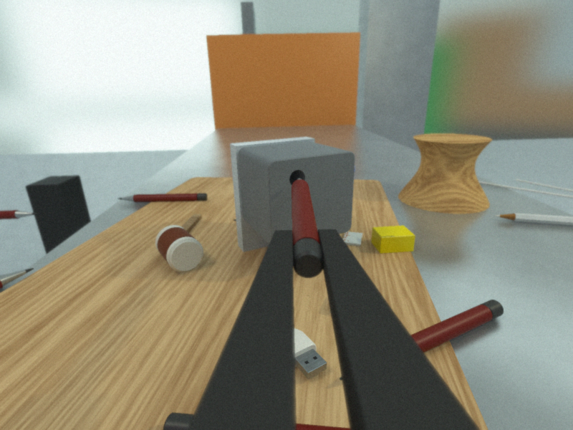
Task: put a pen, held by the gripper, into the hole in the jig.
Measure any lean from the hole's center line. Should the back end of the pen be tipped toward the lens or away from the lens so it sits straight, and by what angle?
Away from the lens, 24°

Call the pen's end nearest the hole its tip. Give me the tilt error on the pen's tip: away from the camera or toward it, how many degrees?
Away from the camera, 24°

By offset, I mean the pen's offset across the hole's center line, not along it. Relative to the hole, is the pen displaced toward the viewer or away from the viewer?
Toward the viewer

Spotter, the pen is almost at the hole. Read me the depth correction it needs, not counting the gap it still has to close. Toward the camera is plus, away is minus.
-2.5 mm

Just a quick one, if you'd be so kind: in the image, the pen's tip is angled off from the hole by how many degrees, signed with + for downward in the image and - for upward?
-12°

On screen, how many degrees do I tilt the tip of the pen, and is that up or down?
12°, down

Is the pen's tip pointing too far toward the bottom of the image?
No
